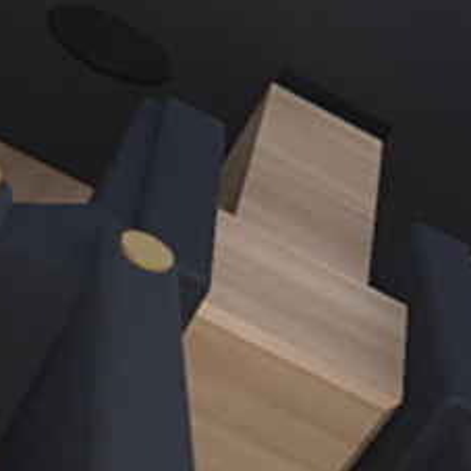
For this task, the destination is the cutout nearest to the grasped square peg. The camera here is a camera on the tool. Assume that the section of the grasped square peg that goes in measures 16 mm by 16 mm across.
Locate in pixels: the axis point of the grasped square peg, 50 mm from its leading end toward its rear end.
(247, 392)
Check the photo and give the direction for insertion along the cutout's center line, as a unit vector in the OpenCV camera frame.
[0.05, -0.41, 0.91]
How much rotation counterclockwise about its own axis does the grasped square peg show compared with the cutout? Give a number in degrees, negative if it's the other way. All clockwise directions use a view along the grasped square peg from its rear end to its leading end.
-1
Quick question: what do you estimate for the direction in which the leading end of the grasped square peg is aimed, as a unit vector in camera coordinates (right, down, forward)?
[0.11, -0.51, 0.86]
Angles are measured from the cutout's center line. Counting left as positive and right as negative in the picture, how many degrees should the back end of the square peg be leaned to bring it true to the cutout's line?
-3°
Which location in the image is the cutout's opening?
(307, 148)
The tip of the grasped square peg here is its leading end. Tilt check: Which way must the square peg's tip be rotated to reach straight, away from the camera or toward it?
The tip must be rotated 7° away from the camera.
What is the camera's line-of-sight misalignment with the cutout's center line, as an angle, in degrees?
21°
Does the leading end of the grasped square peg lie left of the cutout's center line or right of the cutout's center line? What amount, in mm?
left, 1 mm
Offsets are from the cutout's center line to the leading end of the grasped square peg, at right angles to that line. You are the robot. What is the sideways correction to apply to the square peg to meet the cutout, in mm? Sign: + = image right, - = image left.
+1 mm
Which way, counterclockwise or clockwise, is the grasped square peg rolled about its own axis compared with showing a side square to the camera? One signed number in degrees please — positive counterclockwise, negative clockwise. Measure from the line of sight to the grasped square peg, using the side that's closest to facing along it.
-18
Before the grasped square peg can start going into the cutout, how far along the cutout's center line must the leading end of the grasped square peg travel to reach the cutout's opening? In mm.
4 mm
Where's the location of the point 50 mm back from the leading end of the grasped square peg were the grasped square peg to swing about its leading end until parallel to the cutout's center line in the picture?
(281, 346)
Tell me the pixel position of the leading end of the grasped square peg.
(298, 156)
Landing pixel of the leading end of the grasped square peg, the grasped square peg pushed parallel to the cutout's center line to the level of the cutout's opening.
(299, 144)
